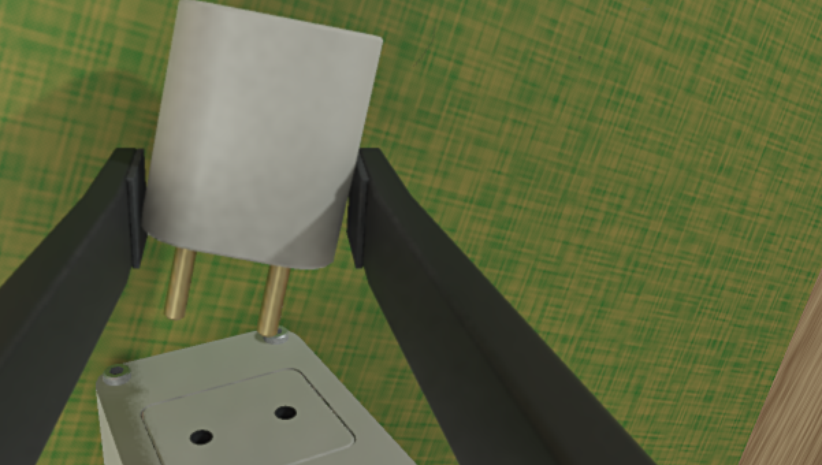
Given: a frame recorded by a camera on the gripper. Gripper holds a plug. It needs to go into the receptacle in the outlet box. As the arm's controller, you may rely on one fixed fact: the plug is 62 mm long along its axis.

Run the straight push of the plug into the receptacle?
No. Tilt the plug's rear end 14° to the left and 5° nearer to the camera, pivoting on its tip. Twist it 22° anticlockwise, as seen from its rear end. Shift the plug 3.8 mm to the right and 0.6 mm nearer to the camera. Then slide it straight in.
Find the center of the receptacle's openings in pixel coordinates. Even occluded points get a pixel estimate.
x=244, y=424
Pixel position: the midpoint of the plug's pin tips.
x=220, y=324
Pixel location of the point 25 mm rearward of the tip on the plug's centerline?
x=243, y=207
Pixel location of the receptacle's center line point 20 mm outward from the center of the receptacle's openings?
x=239, y=339
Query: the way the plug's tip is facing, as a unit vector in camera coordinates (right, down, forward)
[-0.19, 0.97, 0.18]
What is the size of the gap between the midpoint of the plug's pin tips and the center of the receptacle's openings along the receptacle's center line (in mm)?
23.3
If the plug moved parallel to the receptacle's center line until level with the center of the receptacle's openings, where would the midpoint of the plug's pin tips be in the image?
x=226, y=424
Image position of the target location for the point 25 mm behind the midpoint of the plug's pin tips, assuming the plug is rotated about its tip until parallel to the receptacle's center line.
x=213, y=208
